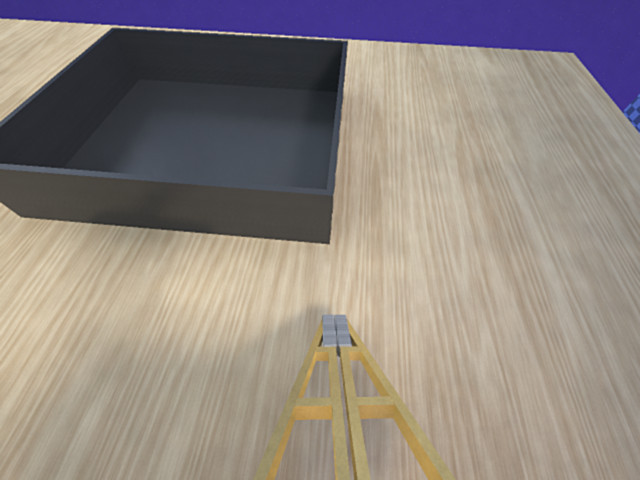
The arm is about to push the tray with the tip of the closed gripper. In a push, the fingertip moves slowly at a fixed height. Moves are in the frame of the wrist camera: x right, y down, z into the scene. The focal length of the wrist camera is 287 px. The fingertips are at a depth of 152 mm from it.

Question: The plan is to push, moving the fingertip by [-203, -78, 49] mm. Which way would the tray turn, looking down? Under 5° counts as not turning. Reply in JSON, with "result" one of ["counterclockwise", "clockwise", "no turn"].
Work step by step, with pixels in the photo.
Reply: The push goes from [334, 319] to [41, 188].
In the photo, it goes mostly left.
The center of mass is at [207, 129].
The push's line passes below the center of mass.
Pushing left, below the center of mass, turns it clockwise.
Answer: {"result": "clockwise"}
